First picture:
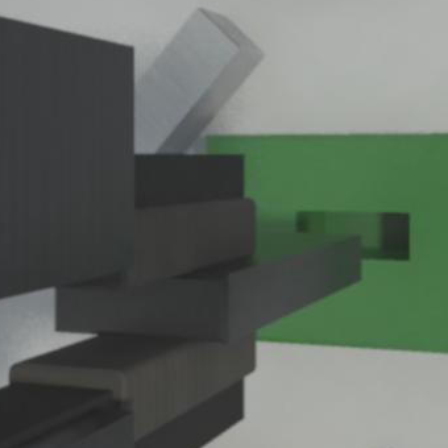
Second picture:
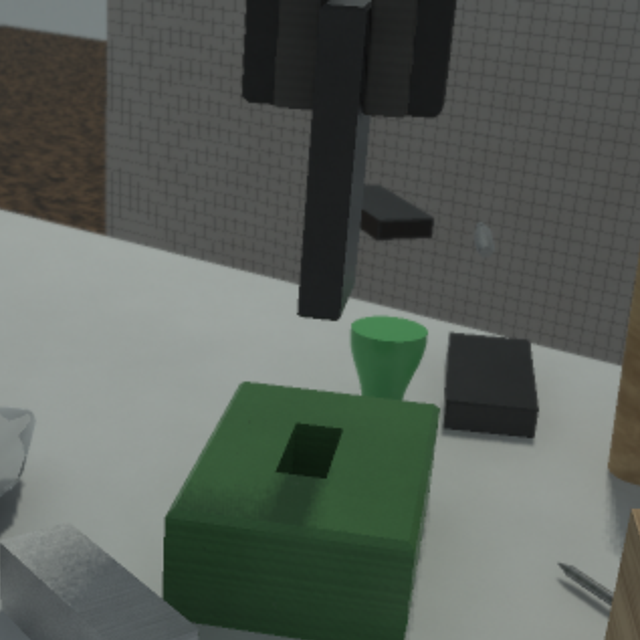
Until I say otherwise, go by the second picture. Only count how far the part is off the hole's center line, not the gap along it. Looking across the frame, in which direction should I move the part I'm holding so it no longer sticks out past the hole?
To the left.
